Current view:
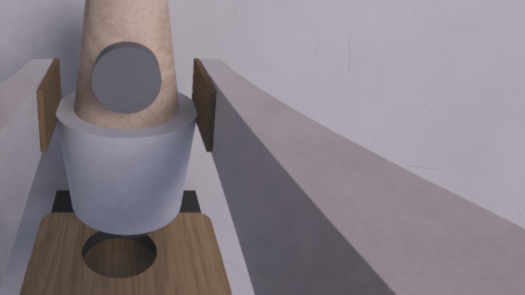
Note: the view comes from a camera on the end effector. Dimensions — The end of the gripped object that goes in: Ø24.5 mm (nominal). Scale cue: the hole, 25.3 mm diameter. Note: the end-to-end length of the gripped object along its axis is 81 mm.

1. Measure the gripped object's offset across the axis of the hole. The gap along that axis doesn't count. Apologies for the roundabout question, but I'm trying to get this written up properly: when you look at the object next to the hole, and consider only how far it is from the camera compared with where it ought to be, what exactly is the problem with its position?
It's too far from the camera
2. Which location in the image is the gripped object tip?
[126, 216]
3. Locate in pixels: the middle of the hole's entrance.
[119, 250]
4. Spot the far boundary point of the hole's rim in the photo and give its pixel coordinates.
[119, 226]
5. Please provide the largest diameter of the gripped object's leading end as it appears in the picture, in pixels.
67
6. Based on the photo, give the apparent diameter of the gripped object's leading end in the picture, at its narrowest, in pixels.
41
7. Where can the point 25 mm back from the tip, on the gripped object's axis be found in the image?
[126, 152]
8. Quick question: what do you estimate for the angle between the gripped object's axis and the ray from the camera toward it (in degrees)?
54
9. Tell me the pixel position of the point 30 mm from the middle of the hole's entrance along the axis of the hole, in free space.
[119, 172]
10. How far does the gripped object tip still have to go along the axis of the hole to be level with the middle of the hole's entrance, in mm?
8 mm
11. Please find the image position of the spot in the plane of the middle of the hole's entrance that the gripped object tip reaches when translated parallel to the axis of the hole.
[126, 237]
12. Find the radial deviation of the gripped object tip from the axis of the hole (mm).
7
